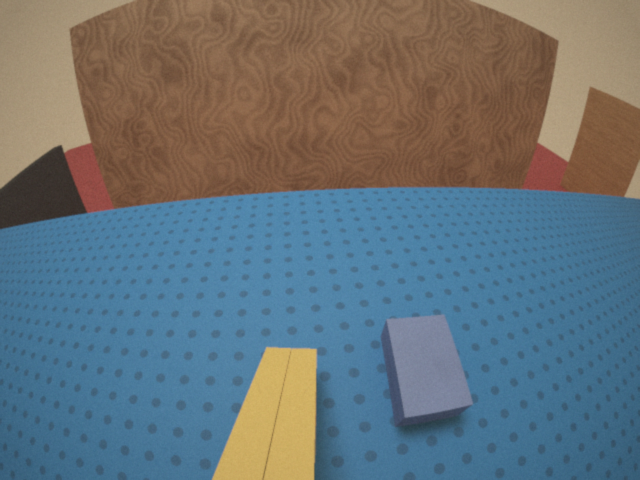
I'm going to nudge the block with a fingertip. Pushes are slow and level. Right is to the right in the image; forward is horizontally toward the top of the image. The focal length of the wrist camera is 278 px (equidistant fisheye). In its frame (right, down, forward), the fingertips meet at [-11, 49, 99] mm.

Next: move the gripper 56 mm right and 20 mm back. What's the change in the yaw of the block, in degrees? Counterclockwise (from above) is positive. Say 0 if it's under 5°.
48
